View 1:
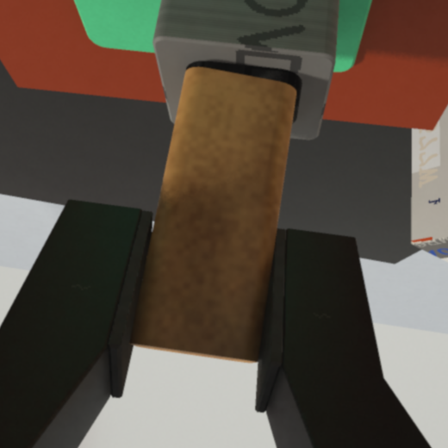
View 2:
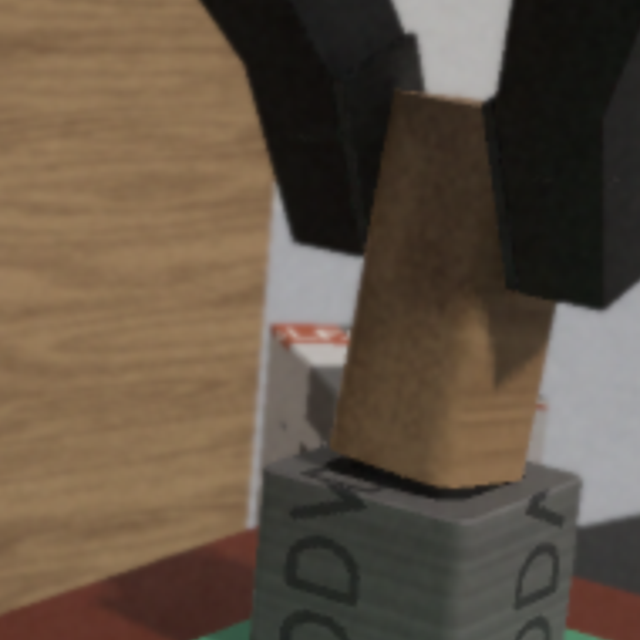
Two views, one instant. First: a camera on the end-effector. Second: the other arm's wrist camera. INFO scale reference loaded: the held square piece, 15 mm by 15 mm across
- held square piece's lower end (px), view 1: (238, 98)
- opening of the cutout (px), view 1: (244, 96)
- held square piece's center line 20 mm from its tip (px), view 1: (214, 236)
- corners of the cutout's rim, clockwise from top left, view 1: (183, 58), (304, 71), (295, 128), (193, 117)
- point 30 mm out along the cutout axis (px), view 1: (216, 304)
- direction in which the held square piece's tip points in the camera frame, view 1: [0.14, -0.94, 0.31]
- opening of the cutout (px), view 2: (424, 470)
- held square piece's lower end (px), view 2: (425, 462)
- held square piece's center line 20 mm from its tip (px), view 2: (464, 261)
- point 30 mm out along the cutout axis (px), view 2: (454, 165)
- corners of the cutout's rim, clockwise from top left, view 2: (311, 466), (398, 438), (536, 473), (452, 505)
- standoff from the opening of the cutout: 1 mm
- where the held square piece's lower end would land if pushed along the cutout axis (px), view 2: (424, 473)
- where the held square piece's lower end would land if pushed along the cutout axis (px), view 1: (239, 92)

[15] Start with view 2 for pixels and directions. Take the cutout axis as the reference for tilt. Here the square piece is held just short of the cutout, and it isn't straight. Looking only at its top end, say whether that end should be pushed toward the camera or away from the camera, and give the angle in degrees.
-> Toward the camera, 4°

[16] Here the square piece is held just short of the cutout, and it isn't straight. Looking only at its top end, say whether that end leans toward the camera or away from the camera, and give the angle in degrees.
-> Away from the camera, 4°

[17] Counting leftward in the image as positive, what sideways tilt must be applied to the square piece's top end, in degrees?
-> 5°

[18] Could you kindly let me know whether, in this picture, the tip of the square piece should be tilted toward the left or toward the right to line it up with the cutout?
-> The tip should be tilted toward the right.

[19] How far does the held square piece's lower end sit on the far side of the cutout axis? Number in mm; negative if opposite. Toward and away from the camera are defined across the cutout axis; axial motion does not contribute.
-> -1

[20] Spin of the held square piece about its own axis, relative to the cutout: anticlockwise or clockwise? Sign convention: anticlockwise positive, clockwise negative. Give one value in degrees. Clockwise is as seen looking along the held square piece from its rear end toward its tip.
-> -5
